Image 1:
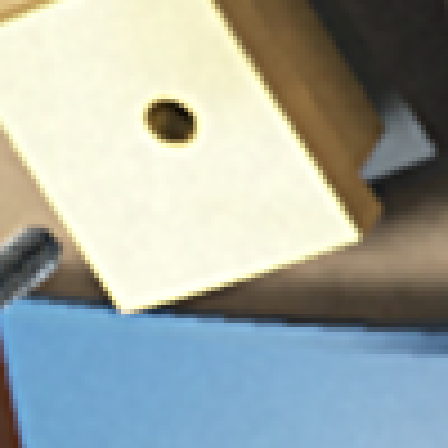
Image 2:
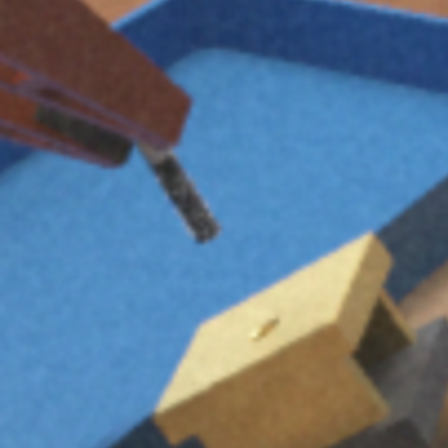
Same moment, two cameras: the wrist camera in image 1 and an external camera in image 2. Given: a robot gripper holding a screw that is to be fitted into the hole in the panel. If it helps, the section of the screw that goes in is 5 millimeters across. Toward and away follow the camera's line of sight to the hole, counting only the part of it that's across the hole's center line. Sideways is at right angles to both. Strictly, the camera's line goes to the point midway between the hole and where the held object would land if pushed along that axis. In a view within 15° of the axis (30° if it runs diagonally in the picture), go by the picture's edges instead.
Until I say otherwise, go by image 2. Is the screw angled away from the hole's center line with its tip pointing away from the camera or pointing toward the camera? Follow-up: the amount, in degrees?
Away, 7.8°

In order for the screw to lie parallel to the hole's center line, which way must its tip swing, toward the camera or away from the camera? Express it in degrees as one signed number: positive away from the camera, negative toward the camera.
-7.8

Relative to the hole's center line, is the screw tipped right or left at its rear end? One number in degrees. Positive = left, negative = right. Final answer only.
-3.9

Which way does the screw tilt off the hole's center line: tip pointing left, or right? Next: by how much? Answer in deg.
Left, 3.9°

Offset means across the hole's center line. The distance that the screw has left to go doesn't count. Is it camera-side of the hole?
No.
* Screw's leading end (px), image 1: x=41, y=246
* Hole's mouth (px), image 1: x=170, y=123
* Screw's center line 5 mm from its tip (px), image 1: x=17, y=265
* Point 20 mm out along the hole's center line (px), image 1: x=82, y=219
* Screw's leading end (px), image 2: x=209, y=235
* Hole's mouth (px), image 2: x=264, y=329
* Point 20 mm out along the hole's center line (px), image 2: x=192, y=233
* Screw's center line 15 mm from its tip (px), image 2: x=162, y=162
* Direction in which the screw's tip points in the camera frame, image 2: [0.51, 0.76, 0.40]
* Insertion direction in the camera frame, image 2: [0.59, 0.76, 0.27]
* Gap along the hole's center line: 15.7 mm
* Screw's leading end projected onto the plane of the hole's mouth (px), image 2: x=263, y=309
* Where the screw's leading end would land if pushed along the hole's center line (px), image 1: x=111, y=172

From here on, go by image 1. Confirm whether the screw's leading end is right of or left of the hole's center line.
Left

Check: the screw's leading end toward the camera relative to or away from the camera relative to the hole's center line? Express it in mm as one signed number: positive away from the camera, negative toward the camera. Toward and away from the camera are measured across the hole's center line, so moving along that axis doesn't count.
10.2
